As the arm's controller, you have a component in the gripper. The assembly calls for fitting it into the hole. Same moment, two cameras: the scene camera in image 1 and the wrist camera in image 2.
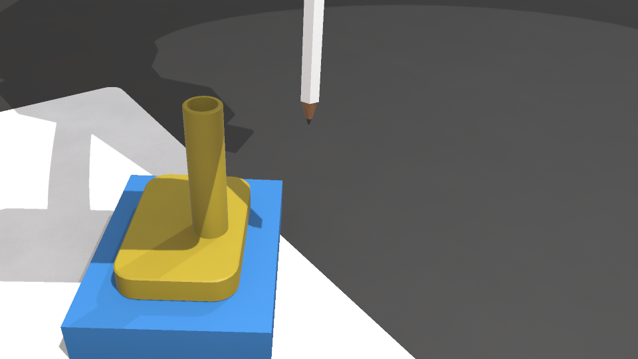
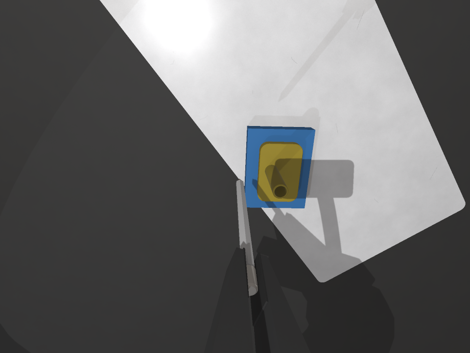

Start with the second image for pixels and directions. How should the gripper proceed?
Move the component 36 mm to the right and 25 mm away from the viewer. Then push it straight in.
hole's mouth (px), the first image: (202, 104)
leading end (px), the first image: (308, 124)
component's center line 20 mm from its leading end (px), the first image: (310, 75)
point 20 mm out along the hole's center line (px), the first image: (199, 56)
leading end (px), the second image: (239, 179)
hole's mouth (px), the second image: (280, 191)
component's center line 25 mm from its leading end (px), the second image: (240, 189)
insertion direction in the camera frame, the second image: [-0.01, -0.35, 0.94]
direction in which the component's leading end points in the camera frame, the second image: [-0.01, -0.35, 0.94]
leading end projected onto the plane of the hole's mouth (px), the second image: (239, 179)
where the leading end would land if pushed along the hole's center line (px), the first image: (308, 124)
